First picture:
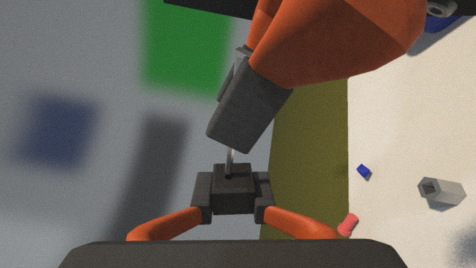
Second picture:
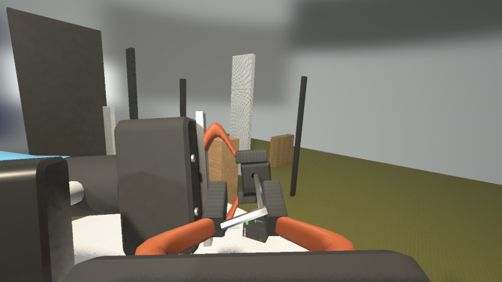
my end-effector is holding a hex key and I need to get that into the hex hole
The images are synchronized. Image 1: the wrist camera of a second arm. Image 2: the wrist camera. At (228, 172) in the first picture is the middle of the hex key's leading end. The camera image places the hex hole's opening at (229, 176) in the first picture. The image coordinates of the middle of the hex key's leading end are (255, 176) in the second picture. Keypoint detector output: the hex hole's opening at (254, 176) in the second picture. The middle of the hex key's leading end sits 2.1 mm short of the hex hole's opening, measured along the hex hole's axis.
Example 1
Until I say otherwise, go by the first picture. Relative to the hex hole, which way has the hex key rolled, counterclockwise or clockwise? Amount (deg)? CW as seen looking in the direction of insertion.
Unclear from this view: probably between 6° counterclockwise and 52° counterclockwise. I'd look again from closer, or from another side.
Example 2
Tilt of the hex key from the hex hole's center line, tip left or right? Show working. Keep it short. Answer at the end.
Tip at (228, 172)
50 mm back along its center line: (239, 60)
If it were straight, that would be at (226, 59)
The difference has a component of 13.8 px right
At about 2.94 px/mm, that's 13.8 / 2.94 = 4.7 mm
Its back end leans asin(4.7 / 50) = 5° that way, so its tip points left
Final answer: Left
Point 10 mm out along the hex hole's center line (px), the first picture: (228, 160)
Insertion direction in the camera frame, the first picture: [0.00, 0.86, 0.51]
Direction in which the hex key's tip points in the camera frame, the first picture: [-0.10, 0.85, 0.51]
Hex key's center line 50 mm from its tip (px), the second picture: (262, 208)
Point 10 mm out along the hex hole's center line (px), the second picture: (254, 179)
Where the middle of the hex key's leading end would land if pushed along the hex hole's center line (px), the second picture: (255, 175)
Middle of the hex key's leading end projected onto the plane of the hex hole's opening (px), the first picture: (228, 175)
